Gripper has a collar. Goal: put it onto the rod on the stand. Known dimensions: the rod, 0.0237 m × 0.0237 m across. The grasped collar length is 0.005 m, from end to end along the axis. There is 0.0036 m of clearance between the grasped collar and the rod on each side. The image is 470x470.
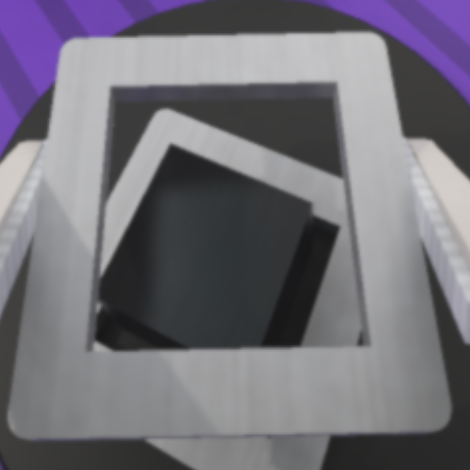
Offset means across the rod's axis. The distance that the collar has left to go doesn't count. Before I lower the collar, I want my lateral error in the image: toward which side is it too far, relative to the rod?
The right.
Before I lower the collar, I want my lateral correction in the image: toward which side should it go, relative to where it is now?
The left.
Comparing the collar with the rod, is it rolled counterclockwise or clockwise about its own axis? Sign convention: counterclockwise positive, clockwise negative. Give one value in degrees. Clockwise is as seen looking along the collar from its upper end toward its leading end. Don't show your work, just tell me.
26
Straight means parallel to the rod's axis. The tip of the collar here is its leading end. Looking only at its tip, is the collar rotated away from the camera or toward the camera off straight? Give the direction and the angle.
Away from the camera, 4°
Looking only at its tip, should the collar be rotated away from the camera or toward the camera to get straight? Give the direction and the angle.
Toward the camera, 4°
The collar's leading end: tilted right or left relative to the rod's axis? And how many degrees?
4 degrees left
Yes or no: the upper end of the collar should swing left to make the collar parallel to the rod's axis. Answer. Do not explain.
yes
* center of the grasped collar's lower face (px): (226, 213)
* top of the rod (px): (205, 248)
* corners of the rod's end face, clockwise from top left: (170, 142), (312, 202), (248, 379), (91, 296)
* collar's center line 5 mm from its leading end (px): (225, 201)
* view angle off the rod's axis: 17 degrees
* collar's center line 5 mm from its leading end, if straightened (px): (222, 200)
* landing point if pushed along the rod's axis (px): (234, 244)
